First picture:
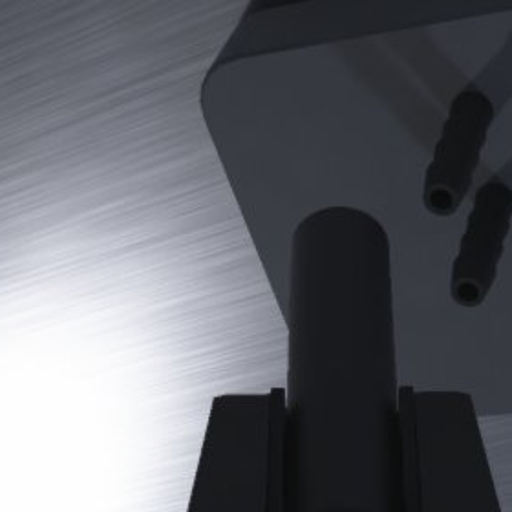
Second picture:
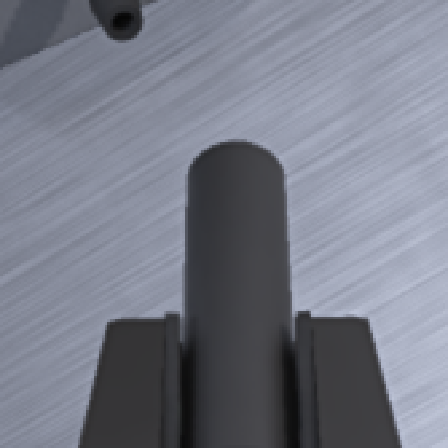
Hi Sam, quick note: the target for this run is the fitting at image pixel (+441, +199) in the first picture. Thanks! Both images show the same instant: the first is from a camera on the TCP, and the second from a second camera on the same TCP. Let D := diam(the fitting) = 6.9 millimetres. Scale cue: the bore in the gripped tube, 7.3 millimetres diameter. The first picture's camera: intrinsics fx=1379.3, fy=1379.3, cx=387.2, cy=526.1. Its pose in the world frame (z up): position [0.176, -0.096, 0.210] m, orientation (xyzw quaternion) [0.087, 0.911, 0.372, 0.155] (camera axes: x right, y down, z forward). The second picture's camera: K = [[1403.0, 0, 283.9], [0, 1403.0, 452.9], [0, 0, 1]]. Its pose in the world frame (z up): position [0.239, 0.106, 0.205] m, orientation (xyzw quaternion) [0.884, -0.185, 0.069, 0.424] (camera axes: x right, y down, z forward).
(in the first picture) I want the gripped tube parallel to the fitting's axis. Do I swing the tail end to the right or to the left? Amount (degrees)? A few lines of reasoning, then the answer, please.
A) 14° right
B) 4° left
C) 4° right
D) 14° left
Leading end at (340, 246)
30 mm back along its center line: (342, 407)
If it were straight, that would be at (275, 398)
The difference has a component of 65.5 px to the right
At about 8.95 px/mm, that's 65.5 / 8.95 = 7.3 mm
Its tail end leans asin(7.3 / 30) = 14° that way, so its leading end points to the left
Final answer: D
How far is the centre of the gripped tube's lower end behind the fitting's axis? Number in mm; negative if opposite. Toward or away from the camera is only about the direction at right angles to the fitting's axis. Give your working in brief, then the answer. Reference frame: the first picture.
The first picture: leading end at (340, 246), fitting at (441, 199)
The second picture: leading end at (236, 180), fitting at (123, 23)
Let g be the gap along the axis, d the offset away from the first picture's camera, and s the offset to the right in the first picture
s ≈ -10.4 mm
In the first picture it looks 9.7 mm out along the axis: 0.56 g + 0.83 d + 0.04 s = 9.7
In the second picture it looks 22.4 mm out along the axis: 0.54 g - 0.71 d - 0.44 s = 22.4
Solving: g = 26.0 mm, d = -5.3 mm
Final answer: -5.3
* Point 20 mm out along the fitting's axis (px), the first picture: (412, 281)
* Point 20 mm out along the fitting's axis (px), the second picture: (157, 110)
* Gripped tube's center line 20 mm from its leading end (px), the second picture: (237, 285)
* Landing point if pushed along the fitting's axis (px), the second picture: (187, 67)
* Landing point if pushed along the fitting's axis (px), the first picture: (384, 141)
